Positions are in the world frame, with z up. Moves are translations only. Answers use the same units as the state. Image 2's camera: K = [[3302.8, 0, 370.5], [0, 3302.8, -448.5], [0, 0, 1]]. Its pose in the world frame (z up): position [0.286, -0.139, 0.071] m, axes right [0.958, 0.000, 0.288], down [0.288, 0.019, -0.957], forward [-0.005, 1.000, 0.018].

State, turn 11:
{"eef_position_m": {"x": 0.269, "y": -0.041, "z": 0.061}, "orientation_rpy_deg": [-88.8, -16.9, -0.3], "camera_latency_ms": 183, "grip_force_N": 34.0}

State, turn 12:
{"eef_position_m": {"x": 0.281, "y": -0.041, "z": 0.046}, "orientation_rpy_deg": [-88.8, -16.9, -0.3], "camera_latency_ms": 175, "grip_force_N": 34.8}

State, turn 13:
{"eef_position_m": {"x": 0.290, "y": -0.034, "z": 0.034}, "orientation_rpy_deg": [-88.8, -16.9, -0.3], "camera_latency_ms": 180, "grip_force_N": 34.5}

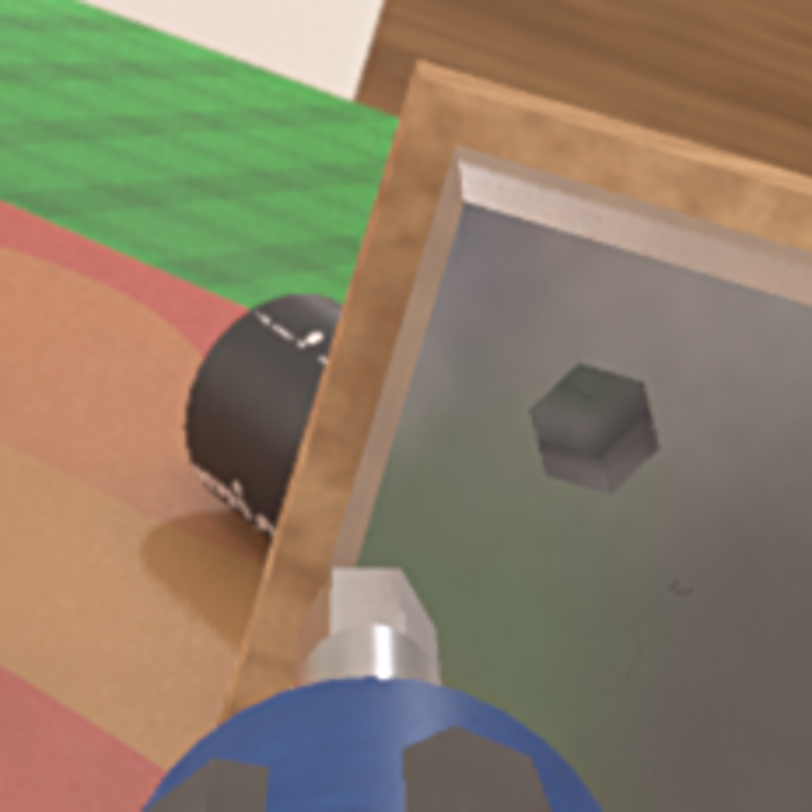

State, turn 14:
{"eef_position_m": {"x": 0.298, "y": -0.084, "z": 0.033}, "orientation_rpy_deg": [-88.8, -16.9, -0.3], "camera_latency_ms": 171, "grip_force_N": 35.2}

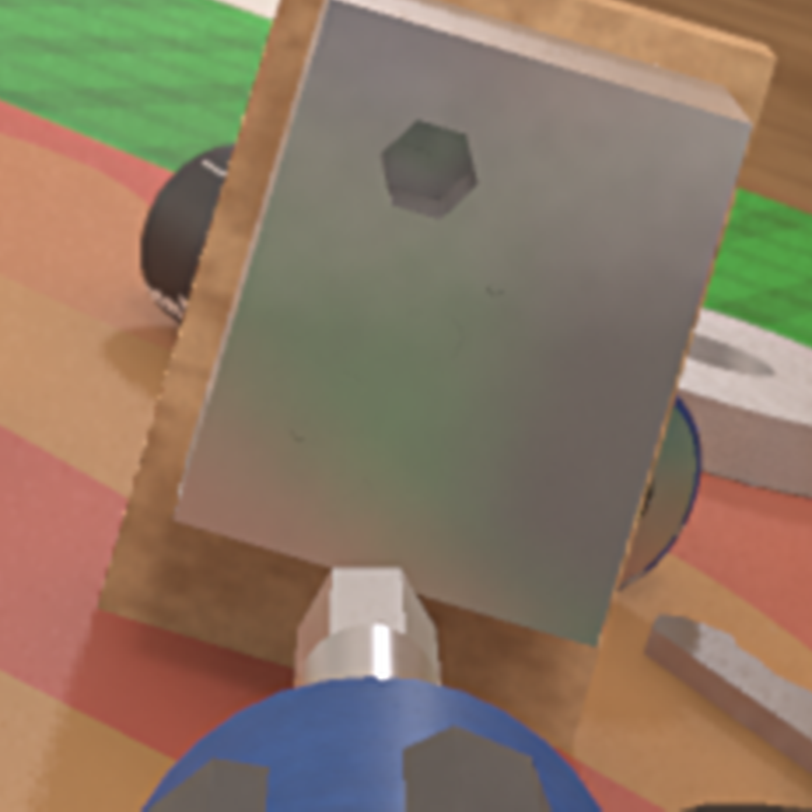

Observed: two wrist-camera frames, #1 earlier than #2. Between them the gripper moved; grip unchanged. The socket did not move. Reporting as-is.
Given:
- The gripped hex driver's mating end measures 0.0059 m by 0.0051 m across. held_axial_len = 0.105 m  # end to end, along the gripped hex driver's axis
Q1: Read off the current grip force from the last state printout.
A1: 35.2 N

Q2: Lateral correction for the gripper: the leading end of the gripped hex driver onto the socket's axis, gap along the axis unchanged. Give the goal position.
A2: {"x": 0.299, "y": -0.084, "z": 0.042}

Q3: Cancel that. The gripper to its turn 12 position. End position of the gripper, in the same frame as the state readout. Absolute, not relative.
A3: {"x": 0.281, "y": -0.041, "z": 0.046}
